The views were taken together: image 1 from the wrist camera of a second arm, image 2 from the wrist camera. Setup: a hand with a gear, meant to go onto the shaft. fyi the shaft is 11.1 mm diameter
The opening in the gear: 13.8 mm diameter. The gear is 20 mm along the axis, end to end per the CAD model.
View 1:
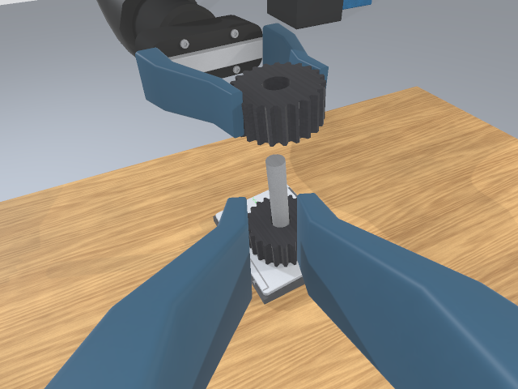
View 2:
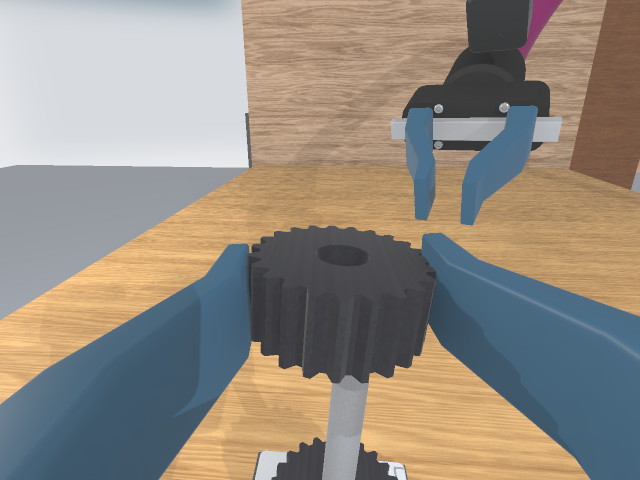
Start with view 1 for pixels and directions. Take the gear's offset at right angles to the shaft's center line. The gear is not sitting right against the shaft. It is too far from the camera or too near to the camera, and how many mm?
Too far from the camera, by 6.8 mm.
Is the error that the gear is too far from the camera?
Yes
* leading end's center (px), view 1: (278, 119)
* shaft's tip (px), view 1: (275, 160)
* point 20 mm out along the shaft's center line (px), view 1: (272, 129)
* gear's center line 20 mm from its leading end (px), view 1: (276, 83)
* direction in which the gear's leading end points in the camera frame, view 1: [0.11, 0.71, 0.70]
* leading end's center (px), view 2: (336, 322)
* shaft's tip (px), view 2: (350, 377)
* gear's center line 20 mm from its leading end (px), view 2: (342, 255)
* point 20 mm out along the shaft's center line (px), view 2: (358, 320)
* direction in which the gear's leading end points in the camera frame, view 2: [-0.07, 0.93, 0.35]
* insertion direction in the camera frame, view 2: [-0.07, 0.93, 0.35]
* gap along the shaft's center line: 21.5 mm
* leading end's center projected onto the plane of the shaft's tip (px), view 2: (329, 386)
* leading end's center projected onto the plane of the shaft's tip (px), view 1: (281, 152)
